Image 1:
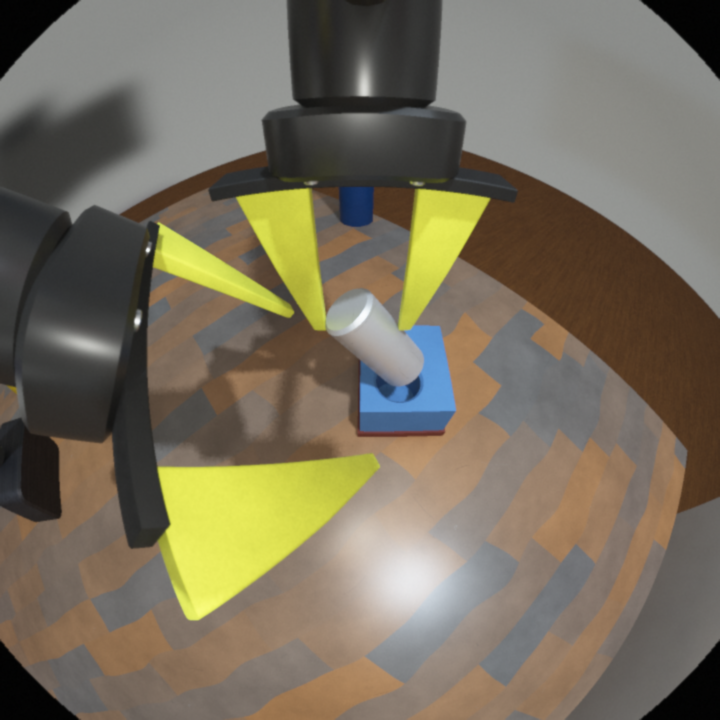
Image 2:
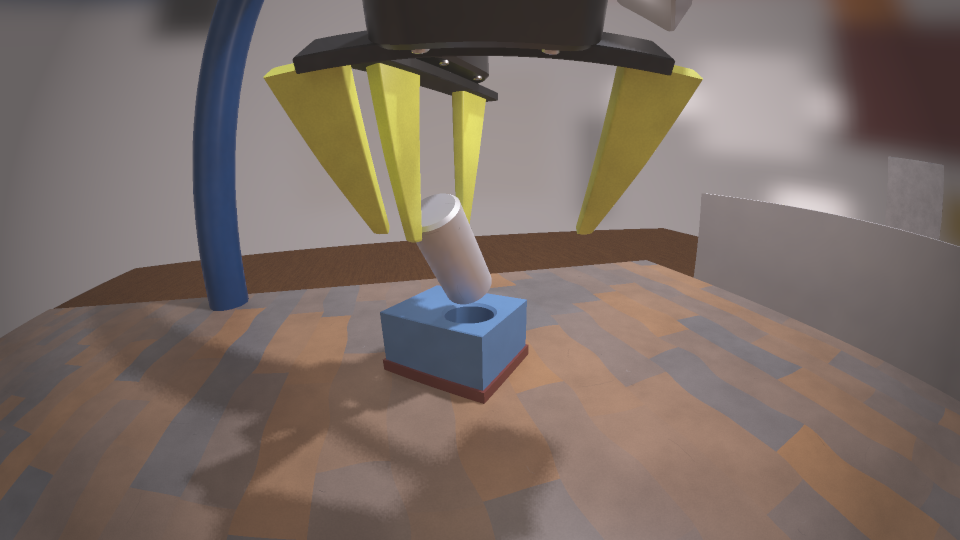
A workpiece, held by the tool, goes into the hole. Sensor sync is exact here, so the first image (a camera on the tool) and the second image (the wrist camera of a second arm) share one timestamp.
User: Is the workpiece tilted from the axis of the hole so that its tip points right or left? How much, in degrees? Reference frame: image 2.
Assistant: right, 17°
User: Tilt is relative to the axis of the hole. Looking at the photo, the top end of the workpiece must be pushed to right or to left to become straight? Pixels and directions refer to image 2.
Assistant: right
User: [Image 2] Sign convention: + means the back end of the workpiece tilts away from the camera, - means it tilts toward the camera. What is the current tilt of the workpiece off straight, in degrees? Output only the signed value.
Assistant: -31
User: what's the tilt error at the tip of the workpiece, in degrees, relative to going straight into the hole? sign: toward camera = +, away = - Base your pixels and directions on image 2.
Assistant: -31°
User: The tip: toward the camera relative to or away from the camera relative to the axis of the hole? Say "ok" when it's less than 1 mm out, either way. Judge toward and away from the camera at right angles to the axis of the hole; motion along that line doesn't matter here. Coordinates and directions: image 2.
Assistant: away
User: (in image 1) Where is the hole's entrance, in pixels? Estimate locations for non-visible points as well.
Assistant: (398, 380)
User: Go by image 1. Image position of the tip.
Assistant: (404, 366)
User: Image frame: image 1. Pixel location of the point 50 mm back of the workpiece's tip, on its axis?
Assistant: (362, 325)
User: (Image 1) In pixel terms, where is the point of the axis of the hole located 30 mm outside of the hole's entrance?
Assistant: (404, 355)
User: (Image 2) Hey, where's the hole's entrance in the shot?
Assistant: (469, 312)
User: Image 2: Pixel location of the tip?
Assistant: (469, 286)
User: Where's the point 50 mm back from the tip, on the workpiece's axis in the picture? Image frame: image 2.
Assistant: (441, 230)
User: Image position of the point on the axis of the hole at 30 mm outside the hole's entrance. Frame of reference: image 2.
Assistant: (467, 268)
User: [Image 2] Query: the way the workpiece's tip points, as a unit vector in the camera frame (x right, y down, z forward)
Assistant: [0.29, 0.66, 0.70]
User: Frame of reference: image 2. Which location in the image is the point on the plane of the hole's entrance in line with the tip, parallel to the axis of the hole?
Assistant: (470, 311)
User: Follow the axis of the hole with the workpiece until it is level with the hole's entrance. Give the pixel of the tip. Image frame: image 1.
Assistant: (401, 379)
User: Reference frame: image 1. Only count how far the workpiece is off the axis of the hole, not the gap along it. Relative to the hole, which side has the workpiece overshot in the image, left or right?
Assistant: Right
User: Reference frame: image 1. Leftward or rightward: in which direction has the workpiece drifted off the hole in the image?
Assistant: Rightward
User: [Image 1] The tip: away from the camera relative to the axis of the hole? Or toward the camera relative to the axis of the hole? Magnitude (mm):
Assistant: away, 0.8 mm
